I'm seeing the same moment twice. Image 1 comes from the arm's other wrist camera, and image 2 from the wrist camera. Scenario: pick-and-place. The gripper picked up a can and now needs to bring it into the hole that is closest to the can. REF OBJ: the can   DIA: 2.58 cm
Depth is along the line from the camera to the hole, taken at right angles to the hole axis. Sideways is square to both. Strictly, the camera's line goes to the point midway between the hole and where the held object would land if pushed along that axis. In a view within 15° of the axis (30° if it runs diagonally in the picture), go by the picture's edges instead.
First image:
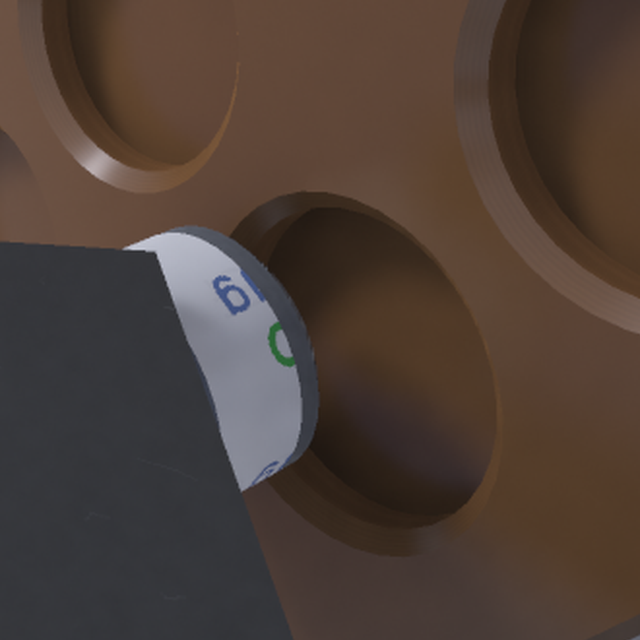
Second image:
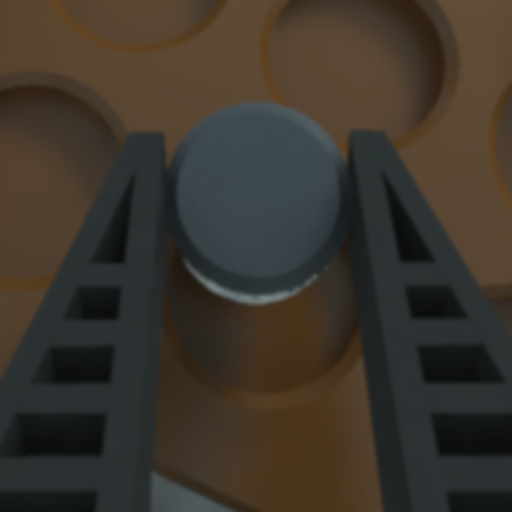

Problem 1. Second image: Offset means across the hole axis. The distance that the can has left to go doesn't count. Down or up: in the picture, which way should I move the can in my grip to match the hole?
down
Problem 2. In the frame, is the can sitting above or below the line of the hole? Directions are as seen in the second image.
Above
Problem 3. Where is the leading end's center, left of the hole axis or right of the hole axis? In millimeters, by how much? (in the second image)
left, 2.5 mm
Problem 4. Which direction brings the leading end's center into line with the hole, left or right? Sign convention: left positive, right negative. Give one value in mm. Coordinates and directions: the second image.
-2.5
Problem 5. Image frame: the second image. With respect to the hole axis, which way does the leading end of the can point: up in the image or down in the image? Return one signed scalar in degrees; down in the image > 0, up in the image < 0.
0
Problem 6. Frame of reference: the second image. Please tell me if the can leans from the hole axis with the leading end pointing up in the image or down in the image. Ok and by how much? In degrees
0 deg
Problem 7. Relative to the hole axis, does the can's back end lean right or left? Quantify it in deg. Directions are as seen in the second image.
left, 6 deg
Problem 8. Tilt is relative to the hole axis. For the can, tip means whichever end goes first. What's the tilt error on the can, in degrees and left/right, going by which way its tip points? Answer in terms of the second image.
6° right
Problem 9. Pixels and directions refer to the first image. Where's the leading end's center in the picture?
[237, 341]
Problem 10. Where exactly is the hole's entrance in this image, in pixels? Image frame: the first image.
[340, 373]
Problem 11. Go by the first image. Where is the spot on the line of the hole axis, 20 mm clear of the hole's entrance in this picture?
[190, 436]
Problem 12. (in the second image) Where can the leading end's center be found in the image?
[254, 220]
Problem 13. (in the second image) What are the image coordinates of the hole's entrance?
[268, 287]
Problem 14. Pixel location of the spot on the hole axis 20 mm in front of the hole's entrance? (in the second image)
[287, 278]
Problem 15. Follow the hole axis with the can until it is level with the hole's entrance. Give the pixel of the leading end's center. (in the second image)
[251, 223]
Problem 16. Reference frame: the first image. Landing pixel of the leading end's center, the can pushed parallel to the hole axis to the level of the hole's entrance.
[261, 332]
